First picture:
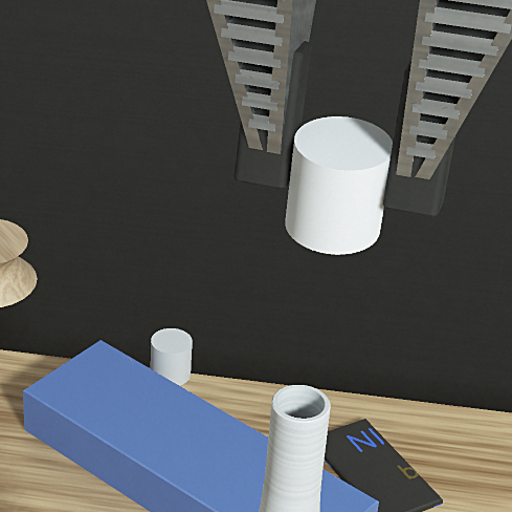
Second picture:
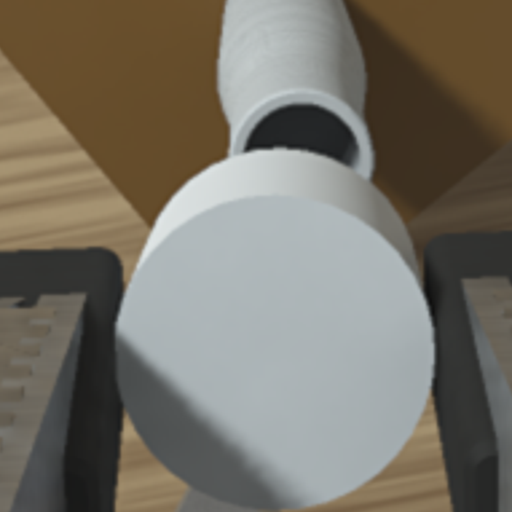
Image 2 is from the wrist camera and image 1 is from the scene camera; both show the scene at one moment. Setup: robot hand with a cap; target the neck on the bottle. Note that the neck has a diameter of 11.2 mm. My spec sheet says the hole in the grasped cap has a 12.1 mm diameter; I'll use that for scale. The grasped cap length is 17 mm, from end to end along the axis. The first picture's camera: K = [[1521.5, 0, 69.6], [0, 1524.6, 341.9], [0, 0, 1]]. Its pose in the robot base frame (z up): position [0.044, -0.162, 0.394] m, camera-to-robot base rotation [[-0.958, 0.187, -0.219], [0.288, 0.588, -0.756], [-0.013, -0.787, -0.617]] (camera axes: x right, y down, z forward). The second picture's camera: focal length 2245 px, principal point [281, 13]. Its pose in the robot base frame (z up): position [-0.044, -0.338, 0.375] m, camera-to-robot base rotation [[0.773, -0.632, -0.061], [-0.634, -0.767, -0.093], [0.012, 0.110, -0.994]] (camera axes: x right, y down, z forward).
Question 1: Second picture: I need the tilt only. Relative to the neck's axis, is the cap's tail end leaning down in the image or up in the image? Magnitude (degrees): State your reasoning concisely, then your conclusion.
Leading end at [279, 286]
10 mm back along its center line: [276, 322]
If it were straight, that would be at [281, 328]
The difference has a component of 6.0 px up in the image
At about 17.9 px/mm, that's 6.0 / 17.9 = 0.3 mm
Its tail end leans asin(0.3 / 10) = 2° that way, so its leading end points down in the image
Answer: up, 2°
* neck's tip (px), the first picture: [301, 402]
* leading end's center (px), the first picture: [332, 227]
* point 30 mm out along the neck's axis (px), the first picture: [314, 275]
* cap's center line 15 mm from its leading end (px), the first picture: [342, 154]
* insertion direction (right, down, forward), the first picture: [0.01, 0.79, 0.62]
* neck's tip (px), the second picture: [301, 161]
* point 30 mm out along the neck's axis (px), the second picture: [311, 244]
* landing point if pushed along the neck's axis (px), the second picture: [273, 164]
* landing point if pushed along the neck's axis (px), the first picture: [312, 404]
